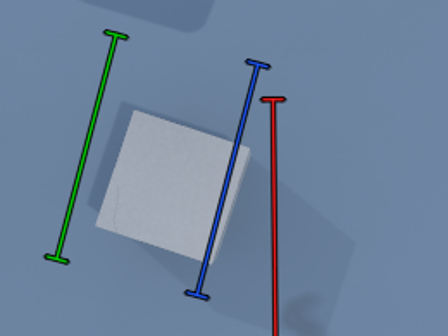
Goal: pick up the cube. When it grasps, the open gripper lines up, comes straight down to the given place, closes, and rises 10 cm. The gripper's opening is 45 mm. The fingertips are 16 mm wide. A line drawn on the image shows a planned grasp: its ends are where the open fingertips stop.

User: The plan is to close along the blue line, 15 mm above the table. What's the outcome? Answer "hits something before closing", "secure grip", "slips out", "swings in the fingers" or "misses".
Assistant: secure grip
